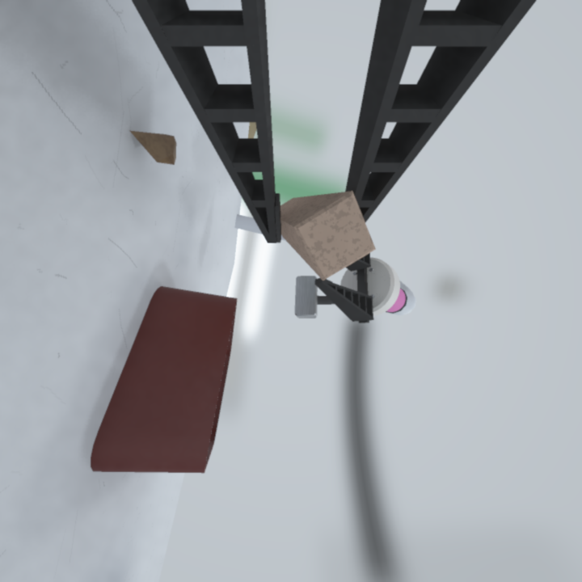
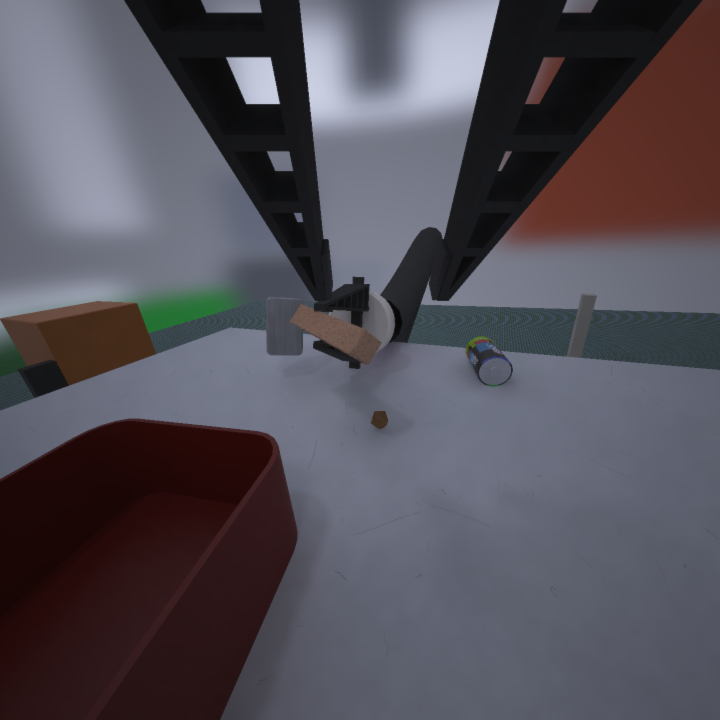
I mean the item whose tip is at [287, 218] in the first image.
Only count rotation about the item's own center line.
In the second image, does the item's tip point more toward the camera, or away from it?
Toward

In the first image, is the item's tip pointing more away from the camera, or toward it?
Away

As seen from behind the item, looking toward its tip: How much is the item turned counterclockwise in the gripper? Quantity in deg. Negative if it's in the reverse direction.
30

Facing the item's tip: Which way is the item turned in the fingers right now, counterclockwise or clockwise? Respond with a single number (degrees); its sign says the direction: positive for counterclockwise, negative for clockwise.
-30
